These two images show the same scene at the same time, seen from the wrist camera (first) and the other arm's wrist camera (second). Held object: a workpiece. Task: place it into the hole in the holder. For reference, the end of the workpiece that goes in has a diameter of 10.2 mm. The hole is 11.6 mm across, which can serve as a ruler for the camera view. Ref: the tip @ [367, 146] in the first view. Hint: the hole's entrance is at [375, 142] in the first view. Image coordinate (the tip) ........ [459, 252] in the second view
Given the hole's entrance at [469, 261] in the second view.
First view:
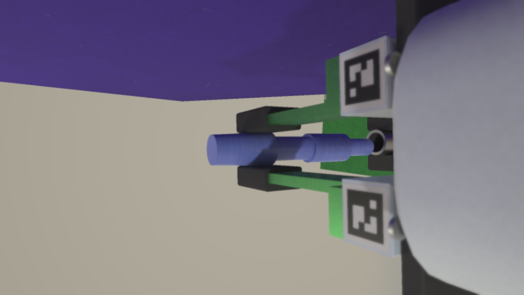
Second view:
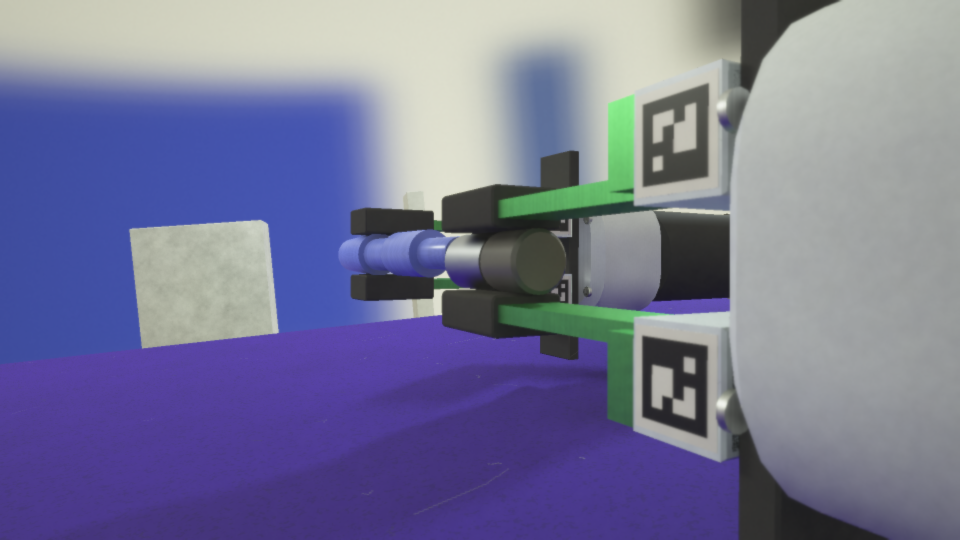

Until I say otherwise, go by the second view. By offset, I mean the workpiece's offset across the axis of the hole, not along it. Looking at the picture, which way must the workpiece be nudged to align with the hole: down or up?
Down
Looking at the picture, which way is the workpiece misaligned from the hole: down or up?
Up
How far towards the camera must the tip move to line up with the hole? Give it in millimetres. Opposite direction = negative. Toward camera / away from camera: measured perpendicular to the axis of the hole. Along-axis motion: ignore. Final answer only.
0
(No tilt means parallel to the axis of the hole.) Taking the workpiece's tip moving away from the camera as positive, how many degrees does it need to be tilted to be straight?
-3°
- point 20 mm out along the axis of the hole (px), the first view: [352, 142]
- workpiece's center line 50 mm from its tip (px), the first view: [299, 148]
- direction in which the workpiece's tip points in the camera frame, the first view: [0.87, -0.01, 0.49]
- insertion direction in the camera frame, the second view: [0.47, 0.01, -0.88]
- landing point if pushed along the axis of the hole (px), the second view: [470, 252]
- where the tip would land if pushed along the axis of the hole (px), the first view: [376, 146]
